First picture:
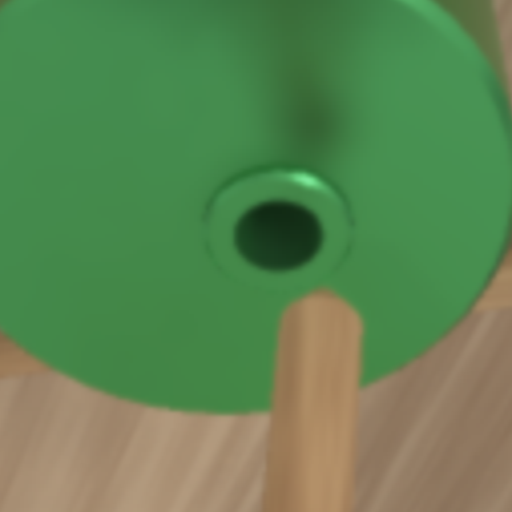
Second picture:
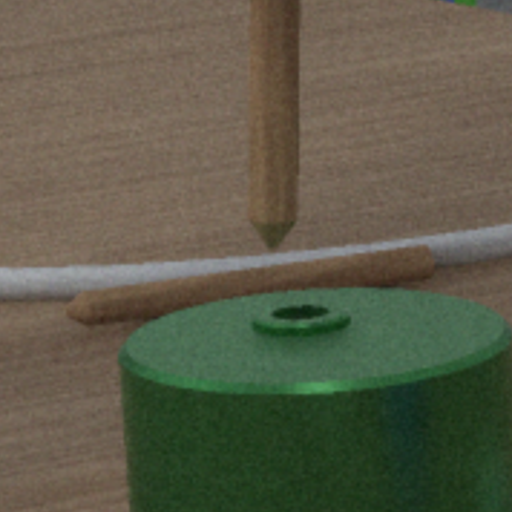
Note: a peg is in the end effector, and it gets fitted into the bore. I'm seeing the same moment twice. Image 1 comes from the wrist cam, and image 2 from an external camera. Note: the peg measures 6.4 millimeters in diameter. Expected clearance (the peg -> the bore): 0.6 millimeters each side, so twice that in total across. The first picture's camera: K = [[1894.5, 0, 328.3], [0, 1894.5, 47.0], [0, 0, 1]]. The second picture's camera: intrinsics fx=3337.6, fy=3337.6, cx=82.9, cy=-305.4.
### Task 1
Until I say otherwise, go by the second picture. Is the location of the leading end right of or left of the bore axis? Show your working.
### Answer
Leading end at (272, 247), bore at (300, 312)
Gap along the axis ≈ 8.2 mm
Pushed straight in, it lands at (277, 310)
Its miss has a component of 23.1 px left
Scale that way ≈ 7.82 px/mm
Offset = 23.1 / 7.82 = 3.0 mm
Answer: Left

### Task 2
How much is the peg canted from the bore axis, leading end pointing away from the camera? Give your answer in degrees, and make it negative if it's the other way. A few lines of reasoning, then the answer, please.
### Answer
If it were straight, the peg would be seen about 78° from end-on
It's seen about 77° from end-on
Its back end leans 78 - 77 = 1° toward the camera, so its leading end points away from the camera
Answer: +1

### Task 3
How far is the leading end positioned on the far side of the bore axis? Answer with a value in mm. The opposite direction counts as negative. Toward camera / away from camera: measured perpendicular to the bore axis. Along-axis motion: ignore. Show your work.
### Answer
The second picture: leading end at (272, 247), bore at (300, 312)
The first picture: leading end at (323, 294), bore at (278, 236)
Let g be the gap along the axis, d the offset away from the second picture's camera, and s the offset to the right in the second picture
s ≈ -3.0 mm
In the second picture it looks 8.4 mm out along the axis: 0.97 g + 0.23 d = 8.4
In the first picture it looks 3.5 mm across the axis (right is positive): 0.67 d - 0.74 s = 3.5
Solving: g = 8.2 mm, d = 1.9 mm
Answer: +1.9

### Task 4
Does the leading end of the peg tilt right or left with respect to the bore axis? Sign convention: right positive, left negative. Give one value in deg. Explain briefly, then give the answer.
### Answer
Leading end at (272, 247)
20 mm back along its center line: (274, 93)
If it were straight, that would be at (261, 92)
The difference has a component of 12.3 px right
At about 7.83 px/mm, that's 12.3 / 7.83 = 1.6 mm
Its back end leans asin(1.6 / 20) = 5° that way, so its leading end points left
Answer: -5
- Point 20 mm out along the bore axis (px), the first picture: (279, 401)
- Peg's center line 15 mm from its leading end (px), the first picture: (313, 431)
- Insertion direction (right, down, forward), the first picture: [-0.02, -0.53, 0.85]
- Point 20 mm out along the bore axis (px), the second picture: (289, 157)
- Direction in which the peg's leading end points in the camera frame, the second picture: [-0.01, 1.00, 0.07]
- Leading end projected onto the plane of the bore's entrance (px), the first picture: (321, 231)

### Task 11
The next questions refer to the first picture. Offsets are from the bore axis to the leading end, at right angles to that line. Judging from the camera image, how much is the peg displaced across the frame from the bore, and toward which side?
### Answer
3.6 mm toward the right

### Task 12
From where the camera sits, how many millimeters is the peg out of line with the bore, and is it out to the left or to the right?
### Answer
3.6 mm, to the right

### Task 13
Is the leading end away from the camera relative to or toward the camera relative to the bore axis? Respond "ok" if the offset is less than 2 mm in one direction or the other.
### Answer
ok
